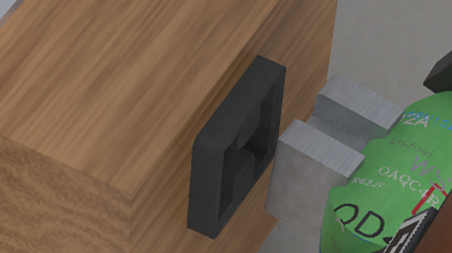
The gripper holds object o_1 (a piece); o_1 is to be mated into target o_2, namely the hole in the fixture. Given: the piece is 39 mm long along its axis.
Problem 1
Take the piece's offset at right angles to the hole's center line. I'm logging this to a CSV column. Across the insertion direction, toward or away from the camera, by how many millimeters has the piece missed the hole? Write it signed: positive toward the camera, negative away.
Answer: -3.6

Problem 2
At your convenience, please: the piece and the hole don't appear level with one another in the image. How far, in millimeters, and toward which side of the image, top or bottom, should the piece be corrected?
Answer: Toward the bottom, 6.5 mm

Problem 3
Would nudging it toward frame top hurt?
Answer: Yes

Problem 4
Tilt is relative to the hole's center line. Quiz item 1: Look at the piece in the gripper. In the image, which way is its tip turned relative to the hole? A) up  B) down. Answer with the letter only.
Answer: A
